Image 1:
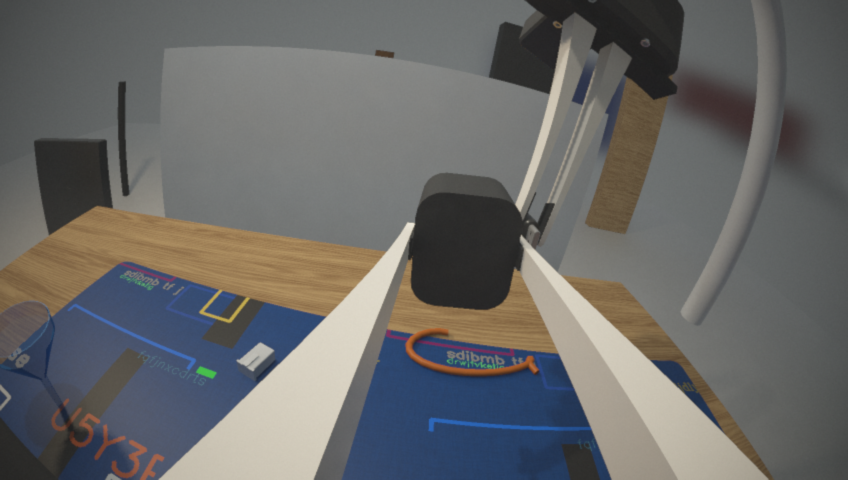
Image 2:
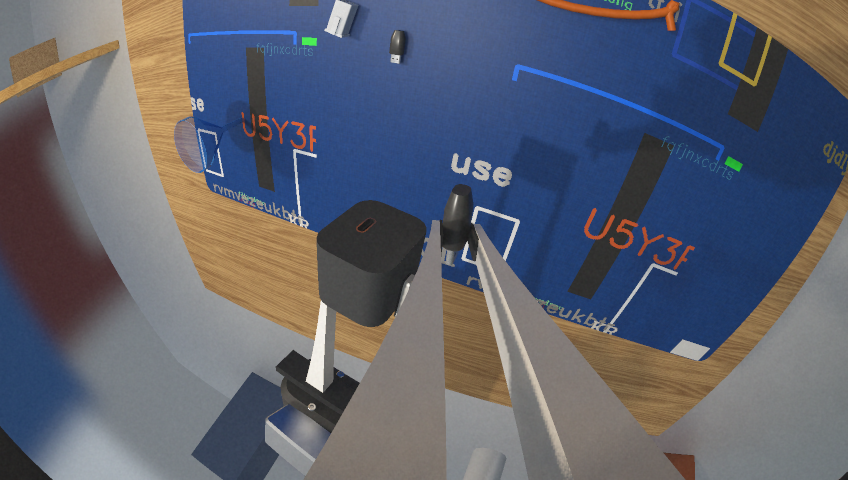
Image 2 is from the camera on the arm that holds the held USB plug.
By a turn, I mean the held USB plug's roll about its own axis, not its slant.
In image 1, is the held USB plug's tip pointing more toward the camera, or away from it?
toward

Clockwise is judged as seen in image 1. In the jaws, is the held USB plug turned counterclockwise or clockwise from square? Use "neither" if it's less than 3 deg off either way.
counterclockwise
